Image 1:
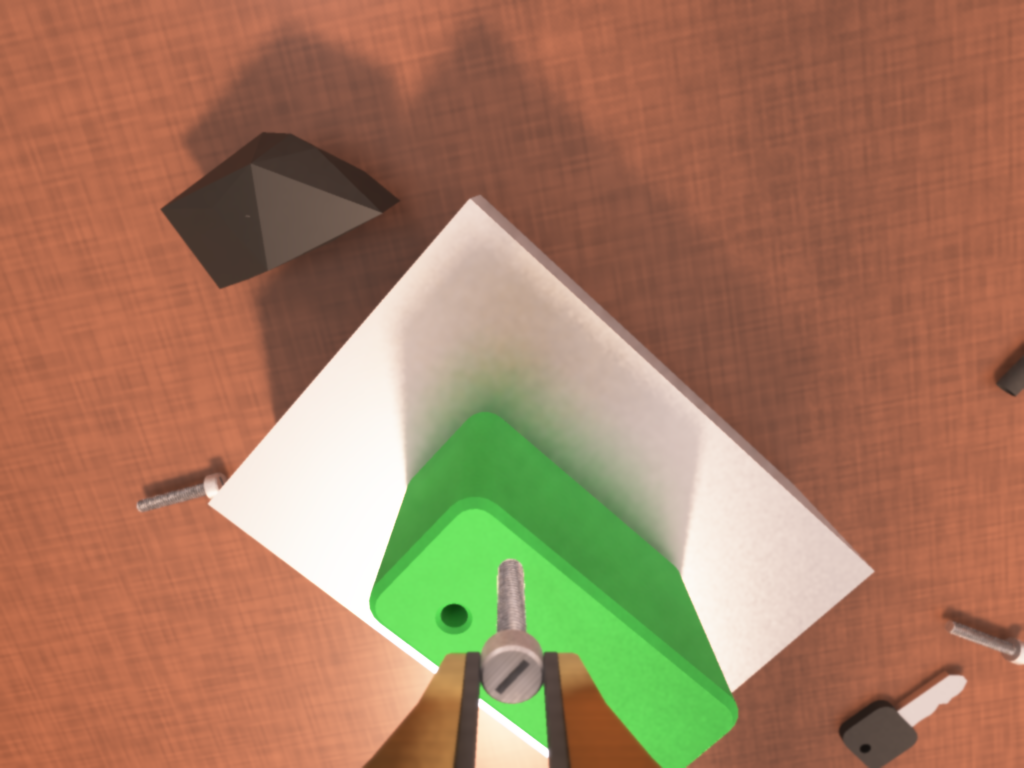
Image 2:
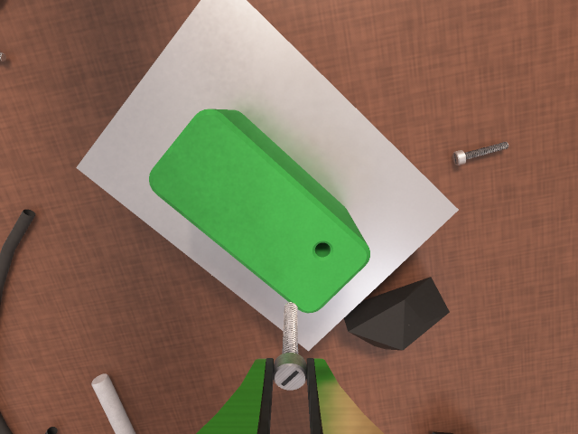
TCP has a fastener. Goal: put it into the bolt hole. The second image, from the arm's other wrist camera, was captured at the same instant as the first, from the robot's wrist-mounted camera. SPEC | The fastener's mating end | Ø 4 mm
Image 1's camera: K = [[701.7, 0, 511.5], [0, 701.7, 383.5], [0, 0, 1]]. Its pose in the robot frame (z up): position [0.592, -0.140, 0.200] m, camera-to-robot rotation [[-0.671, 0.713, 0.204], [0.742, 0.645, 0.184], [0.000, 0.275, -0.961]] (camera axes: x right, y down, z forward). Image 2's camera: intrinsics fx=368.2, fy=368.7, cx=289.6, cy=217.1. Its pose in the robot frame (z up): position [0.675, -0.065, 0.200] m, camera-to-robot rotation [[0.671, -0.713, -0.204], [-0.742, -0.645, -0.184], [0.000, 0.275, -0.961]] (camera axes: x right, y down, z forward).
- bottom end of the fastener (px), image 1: (510, 569)
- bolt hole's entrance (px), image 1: (453, 618)
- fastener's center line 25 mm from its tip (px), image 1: (512, 666)
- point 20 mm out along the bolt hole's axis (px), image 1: (442, 701)
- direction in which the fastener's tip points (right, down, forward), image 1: [-0.01, -0.20, 0.98]
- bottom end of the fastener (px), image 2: (290, 307)
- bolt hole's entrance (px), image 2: (322, 250)
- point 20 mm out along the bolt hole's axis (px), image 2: (329, 280)
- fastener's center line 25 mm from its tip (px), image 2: (290, 371)
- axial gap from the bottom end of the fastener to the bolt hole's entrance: 8.4 mm
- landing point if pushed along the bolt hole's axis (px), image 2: (290, 293)
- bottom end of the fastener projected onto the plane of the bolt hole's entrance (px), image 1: (510, 542)

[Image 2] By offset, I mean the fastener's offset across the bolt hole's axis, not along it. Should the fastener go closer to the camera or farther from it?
Closer

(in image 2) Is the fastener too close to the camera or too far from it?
Too far

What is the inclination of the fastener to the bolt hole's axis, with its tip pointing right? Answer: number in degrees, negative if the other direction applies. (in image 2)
1

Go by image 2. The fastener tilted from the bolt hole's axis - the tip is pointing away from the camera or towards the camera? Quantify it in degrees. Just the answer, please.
towards, 4 deg

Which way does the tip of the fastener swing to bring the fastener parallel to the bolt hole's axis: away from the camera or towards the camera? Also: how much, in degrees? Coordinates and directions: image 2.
away, 4 deg

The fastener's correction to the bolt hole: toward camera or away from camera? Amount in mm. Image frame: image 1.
Away from camera, 15.0 mm.

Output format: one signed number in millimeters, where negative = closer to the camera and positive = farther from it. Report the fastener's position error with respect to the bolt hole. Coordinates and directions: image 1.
-15.0
